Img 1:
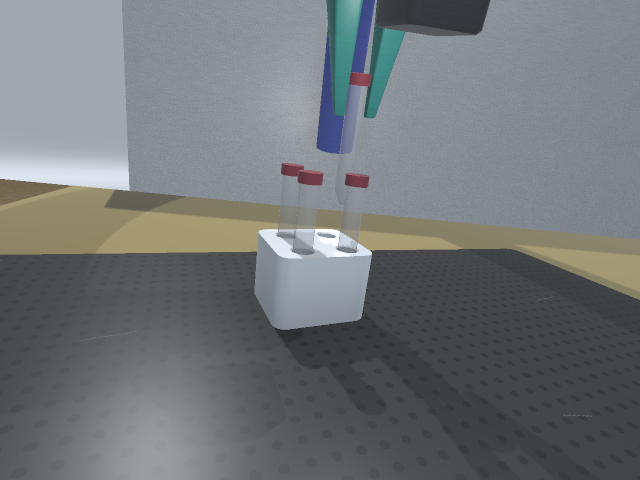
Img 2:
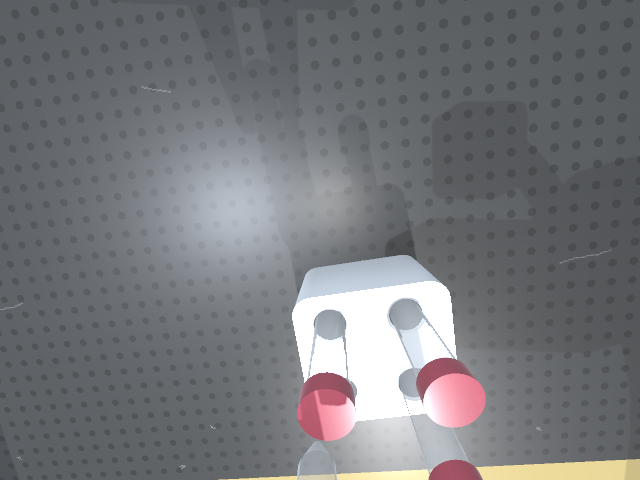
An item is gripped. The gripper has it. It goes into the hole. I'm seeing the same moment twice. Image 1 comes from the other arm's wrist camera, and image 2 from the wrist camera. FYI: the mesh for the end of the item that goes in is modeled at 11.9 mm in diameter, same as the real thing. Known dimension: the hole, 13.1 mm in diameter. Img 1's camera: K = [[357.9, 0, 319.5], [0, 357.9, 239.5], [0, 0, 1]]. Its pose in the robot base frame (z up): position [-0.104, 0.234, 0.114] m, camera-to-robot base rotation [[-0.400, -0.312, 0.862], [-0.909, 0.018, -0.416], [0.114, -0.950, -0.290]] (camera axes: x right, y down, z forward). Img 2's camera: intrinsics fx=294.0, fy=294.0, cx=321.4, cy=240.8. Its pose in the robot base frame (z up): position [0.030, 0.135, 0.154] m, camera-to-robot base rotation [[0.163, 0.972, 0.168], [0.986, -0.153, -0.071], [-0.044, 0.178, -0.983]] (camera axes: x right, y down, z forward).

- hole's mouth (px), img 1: [327, 234]
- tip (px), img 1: [341, 204]
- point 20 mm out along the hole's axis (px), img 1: [330, 207]
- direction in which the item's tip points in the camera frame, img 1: [-0.10, 0.88, 0.46]
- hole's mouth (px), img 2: [341, 393]
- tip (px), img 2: [317, 445]
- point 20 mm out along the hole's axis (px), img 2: [342, 432]
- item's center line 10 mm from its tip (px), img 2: [316, 467]
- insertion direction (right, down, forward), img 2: [0.04, -0.18, 0.98]
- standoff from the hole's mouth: 21.7 mm
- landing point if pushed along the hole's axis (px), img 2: [320, 400]
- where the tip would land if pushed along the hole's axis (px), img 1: [337, 233]
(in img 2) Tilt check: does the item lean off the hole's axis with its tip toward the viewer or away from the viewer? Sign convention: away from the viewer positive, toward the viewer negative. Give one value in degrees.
10
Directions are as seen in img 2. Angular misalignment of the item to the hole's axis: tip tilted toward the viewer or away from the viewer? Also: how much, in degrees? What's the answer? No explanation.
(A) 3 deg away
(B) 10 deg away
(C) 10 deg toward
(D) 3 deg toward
B
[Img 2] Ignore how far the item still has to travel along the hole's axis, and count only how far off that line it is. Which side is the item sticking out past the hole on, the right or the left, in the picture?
left
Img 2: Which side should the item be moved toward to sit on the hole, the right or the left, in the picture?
right
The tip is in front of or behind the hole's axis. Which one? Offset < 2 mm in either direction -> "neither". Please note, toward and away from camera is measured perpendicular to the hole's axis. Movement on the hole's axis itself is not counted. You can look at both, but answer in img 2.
behind
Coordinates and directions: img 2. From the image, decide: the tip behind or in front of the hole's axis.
behind
